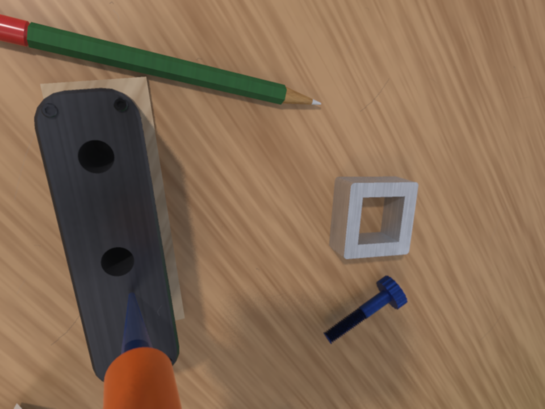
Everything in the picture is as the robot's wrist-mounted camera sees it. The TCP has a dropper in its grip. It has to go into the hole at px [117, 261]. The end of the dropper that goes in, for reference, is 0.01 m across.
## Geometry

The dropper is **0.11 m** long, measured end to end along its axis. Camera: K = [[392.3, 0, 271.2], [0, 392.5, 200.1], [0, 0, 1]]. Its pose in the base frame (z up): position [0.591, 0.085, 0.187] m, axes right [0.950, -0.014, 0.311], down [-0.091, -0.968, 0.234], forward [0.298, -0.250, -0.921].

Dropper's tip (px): x=131, y=295
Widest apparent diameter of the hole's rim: 34 px
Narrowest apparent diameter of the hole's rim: 29 px
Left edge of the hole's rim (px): x=100, y=261
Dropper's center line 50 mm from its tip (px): x=140, y=386
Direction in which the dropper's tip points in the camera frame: [-0.36, -0.22, 0.91]
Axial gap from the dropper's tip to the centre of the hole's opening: 1.6 mm
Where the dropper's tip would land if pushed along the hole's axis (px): x=131, y=293

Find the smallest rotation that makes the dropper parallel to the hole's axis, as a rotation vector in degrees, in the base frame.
[1, -3, 0]

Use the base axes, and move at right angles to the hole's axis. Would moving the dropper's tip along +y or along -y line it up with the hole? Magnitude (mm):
+y, 12.5 mm

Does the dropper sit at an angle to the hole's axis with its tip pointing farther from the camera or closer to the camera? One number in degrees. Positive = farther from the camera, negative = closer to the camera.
+1

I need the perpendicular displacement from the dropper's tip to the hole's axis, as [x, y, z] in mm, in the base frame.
[-3.4, 12.5, 0.0]

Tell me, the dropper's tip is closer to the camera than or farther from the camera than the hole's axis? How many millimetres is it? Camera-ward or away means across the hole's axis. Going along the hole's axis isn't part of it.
Farther, 11.8 mm

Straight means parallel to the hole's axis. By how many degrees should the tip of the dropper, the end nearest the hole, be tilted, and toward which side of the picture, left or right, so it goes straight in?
3° to the right

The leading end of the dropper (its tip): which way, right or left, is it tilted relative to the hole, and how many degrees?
Left, 3°

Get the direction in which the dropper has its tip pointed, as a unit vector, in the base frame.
[-0.06, -0.01, -1.00]
